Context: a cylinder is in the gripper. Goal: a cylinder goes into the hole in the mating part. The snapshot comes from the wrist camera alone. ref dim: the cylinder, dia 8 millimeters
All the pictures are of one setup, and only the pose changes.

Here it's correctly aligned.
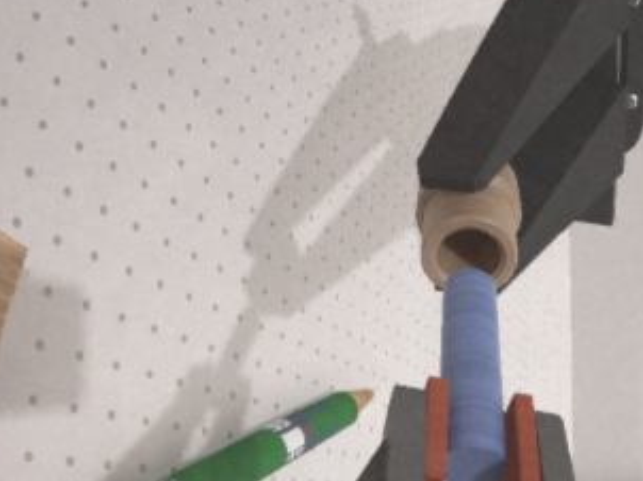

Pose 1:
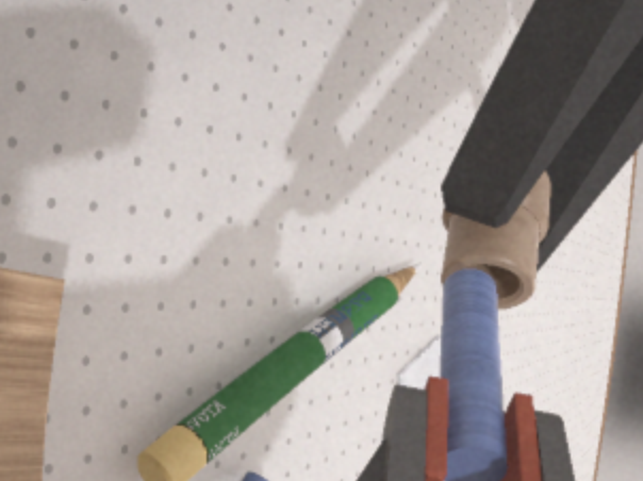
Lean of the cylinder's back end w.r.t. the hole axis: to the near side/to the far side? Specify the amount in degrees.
20° to the near side

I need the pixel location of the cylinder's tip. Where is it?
(469, 290)

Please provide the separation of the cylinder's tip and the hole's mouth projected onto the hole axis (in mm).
6

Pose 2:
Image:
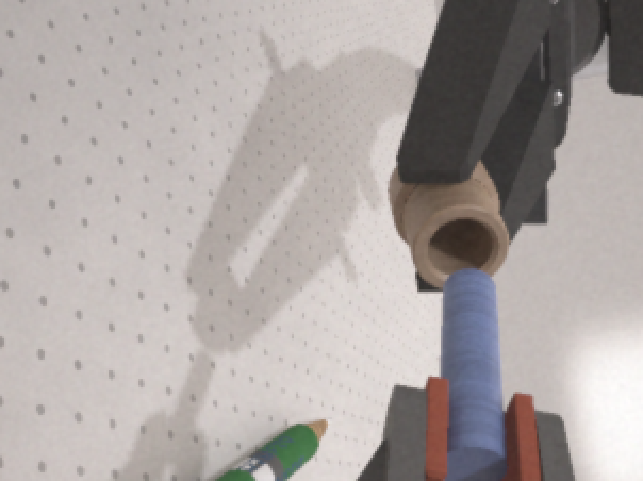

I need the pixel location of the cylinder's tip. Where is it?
(469, 290)

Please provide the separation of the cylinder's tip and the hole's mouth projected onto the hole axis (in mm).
8

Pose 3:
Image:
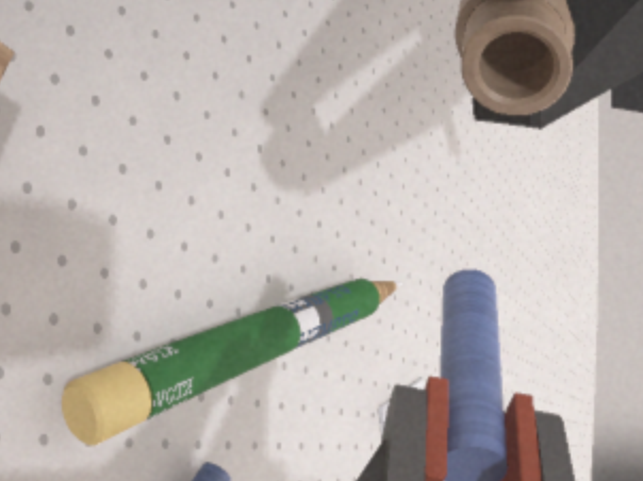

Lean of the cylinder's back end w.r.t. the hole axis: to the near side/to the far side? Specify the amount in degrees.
5° to the near side

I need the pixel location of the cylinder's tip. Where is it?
(469, 290)

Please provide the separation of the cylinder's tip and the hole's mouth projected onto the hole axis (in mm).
14

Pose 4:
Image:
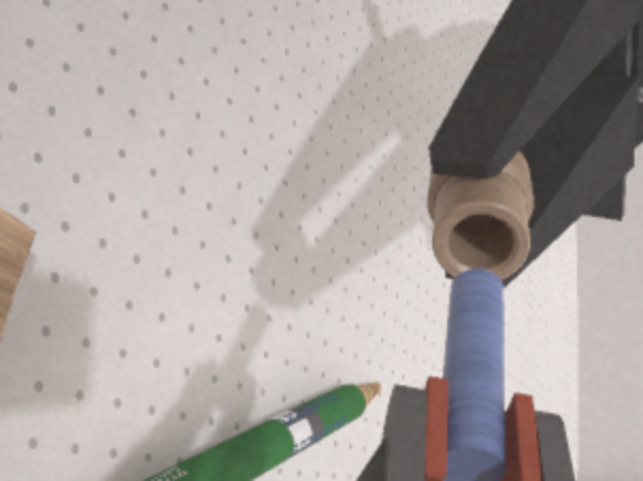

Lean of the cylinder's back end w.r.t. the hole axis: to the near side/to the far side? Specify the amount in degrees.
0°

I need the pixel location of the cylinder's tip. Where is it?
(477, 290)

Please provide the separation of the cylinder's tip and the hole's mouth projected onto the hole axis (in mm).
9

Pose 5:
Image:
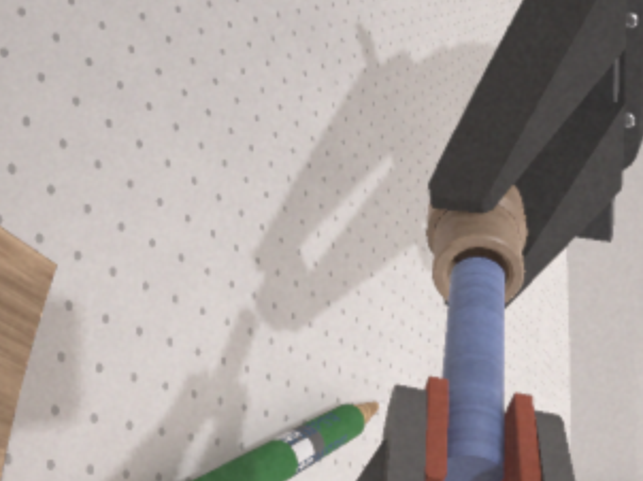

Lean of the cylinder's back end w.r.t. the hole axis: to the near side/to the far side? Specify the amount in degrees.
7° to the far side

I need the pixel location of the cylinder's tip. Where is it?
(477, 278)

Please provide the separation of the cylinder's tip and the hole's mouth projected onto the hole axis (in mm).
12

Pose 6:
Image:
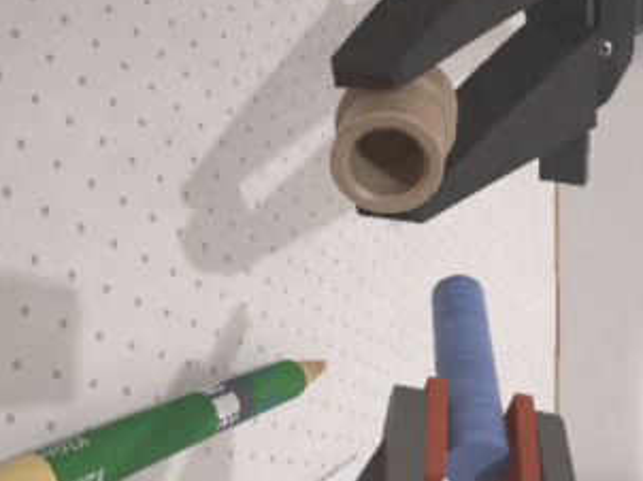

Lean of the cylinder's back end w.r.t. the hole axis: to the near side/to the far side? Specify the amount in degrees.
3° to the near side

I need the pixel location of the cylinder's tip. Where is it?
(457, 296)

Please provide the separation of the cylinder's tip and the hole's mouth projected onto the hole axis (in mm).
2

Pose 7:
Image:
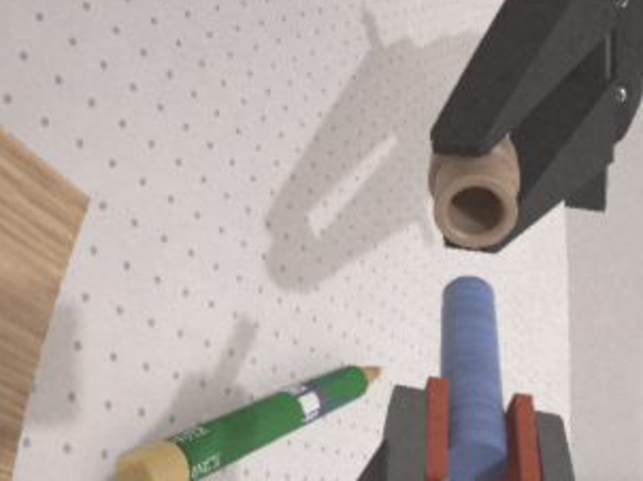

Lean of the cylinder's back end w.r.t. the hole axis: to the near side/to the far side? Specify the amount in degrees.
2° to the near side

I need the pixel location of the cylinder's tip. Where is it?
(468, 297)

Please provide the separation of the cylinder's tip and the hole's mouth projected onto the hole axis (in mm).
28
